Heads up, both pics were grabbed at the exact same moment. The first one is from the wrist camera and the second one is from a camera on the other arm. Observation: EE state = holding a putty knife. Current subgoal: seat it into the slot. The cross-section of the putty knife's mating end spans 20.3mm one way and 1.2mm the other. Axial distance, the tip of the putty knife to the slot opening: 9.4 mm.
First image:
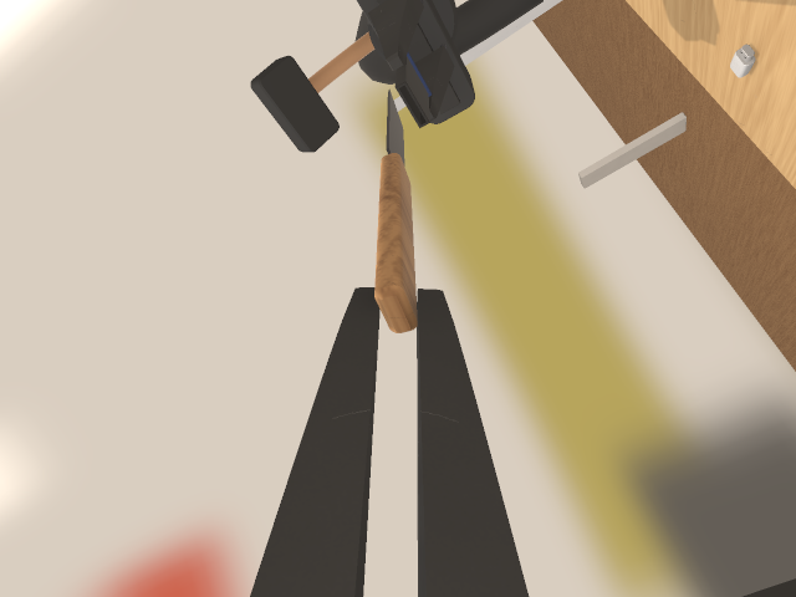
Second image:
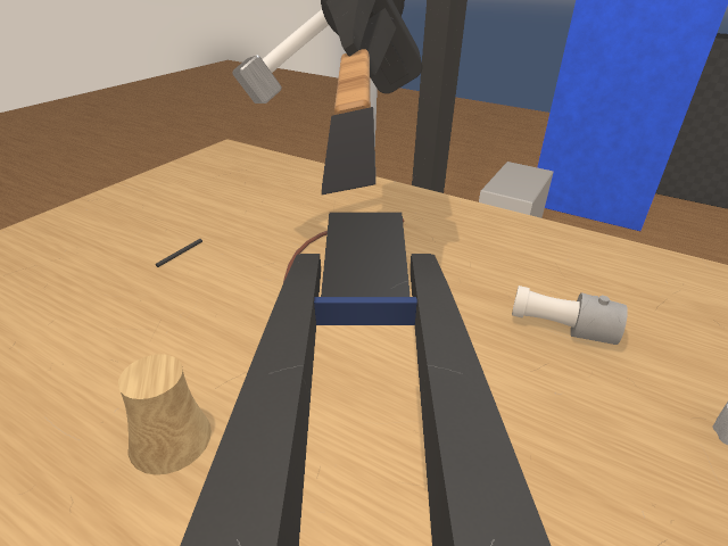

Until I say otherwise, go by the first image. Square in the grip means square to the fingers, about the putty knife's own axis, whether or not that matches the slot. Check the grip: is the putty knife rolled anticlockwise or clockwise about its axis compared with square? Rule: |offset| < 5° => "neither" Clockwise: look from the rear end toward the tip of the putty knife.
anticlockwise
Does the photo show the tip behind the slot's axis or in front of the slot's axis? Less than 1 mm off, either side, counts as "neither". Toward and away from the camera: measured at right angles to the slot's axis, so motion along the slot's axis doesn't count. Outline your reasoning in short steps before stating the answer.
The first image: tip at [395, 108], slot at [412, 105]
The second image: tip at [348, 189], slot at [365, 218]
Let g be the gap along the axis, d the offset away from the first image's camera, and s the offset to the right in the first image
s ≈ -8.7 mm
In the first image it looks 1.3 mm out along the axis: 0.35 g + 0.94 d + 0.04 s = 1.3
In the second image it looks 10.6 mm out along the axis: 0.58 g + 0.45 d - 0.68 s = 10.6
Solving: g = 9.4 mm, d = -1.8 mm
=> in front
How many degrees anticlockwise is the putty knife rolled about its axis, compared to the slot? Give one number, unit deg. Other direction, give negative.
-12
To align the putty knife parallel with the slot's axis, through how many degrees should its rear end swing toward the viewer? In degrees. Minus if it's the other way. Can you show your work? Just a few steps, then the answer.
Tip at [395, 108]
50 mm back along its center line: [396, 149]
If it were straight, that would be at [392, 151]
The difference has a component of 2.1 px toward the viewer
At about 2.17 px/mm, that's 2.1 / 2.17 = 1.0 mm
Its rear end leans asin(1.0 / 50) = 1° that way, so its tip points away from the viewer
=> -1
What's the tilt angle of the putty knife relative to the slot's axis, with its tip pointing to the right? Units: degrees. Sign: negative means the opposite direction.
-2
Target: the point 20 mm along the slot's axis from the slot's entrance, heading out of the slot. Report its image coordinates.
[412, 120]
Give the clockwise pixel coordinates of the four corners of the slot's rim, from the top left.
[398, 88], [404, 85], [426, 122], [420, 125]
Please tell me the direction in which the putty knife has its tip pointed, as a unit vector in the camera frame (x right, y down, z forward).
[-0.01, -0.62, 0.79]
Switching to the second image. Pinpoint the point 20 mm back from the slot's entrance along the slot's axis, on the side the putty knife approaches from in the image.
[365, 188]
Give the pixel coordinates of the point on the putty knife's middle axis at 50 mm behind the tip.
[351, 131]
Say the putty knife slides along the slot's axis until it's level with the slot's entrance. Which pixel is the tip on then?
[347, 203]
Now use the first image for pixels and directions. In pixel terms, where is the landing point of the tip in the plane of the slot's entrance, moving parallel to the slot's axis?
[396, 101]
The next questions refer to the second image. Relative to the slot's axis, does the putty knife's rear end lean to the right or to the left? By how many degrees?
0°
